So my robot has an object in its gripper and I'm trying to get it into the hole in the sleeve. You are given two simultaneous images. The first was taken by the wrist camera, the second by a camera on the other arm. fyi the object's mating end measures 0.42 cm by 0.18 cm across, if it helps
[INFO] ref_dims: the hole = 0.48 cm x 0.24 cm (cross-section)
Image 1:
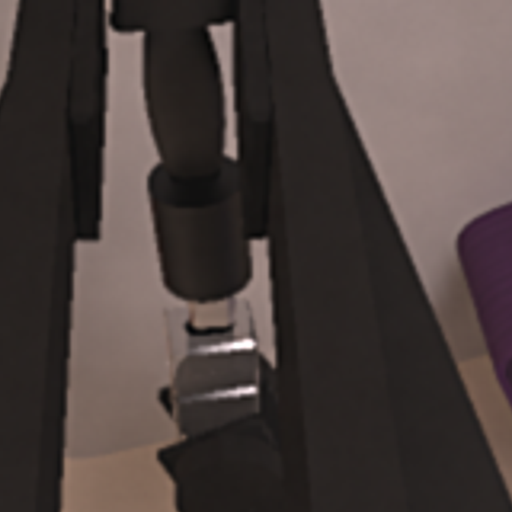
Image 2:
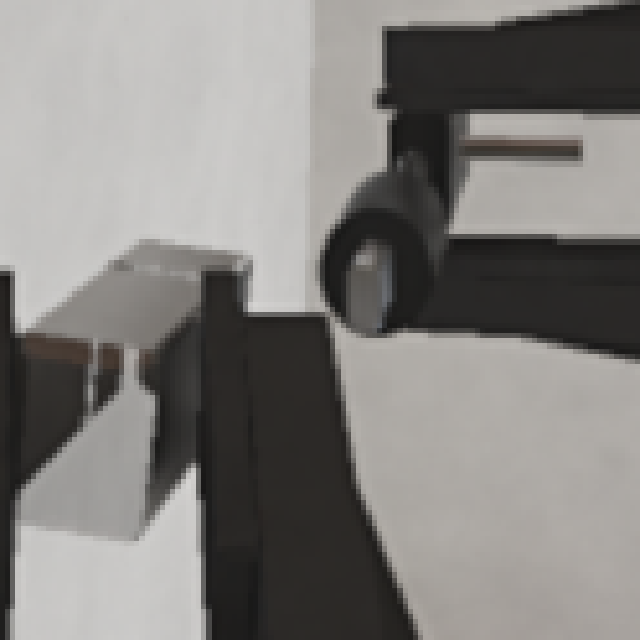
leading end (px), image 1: [213, 319]
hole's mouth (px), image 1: [209, 324]
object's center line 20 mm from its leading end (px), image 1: [192, 159]
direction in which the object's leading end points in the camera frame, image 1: [0.11, 0.83, 0.54]
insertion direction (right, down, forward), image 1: [0.06, 0.83, 0.56]
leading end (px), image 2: [363, 299]
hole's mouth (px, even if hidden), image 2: [187, 325]
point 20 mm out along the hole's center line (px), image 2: [254, 255]
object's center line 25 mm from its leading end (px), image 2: [405, 207]
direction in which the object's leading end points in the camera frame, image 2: [-0.22, 0.19, -0.96]
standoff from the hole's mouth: 10.5 mm
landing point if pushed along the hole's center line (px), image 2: [337, 339]
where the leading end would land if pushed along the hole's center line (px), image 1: [217, 388]
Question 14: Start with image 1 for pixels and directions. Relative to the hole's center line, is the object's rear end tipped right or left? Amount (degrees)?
3° left
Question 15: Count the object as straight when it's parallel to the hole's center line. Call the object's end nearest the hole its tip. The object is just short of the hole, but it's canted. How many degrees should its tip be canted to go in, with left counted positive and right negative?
+3°
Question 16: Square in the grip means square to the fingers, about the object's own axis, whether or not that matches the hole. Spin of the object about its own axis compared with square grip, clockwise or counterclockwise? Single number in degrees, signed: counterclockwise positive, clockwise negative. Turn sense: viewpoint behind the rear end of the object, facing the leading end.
0
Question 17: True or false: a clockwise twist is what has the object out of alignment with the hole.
True
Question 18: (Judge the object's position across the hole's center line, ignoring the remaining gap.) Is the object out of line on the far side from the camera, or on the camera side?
On the camera side, 8.0 mm.
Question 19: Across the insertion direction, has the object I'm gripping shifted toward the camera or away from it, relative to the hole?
It has shifted toward the camera.
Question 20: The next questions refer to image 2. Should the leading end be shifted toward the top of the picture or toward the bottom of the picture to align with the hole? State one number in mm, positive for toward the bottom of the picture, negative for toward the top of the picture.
-0.4
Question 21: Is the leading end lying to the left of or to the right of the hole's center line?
right
